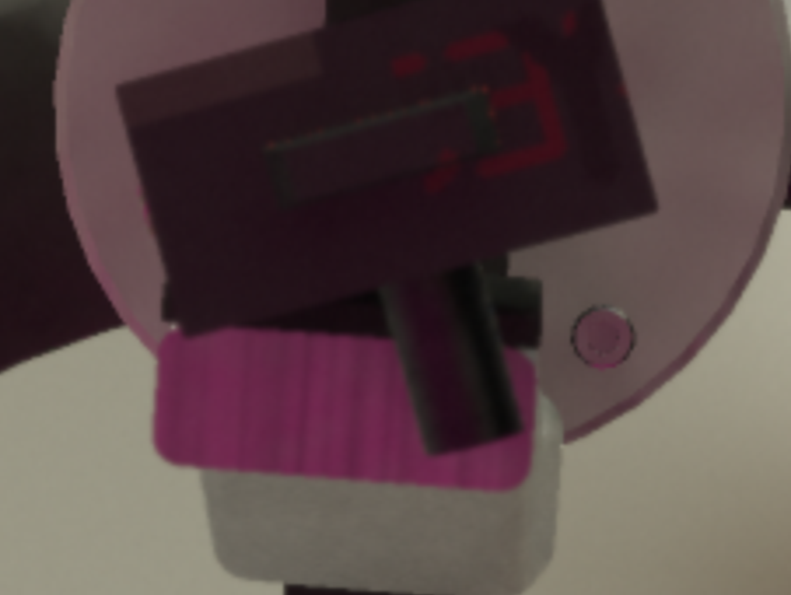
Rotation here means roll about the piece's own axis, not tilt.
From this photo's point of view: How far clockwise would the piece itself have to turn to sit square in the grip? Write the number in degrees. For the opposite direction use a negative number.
19
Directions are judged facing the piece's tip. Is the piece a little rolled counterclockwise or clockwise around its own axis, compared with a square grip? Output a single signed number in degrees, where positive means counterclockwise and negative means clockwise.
19
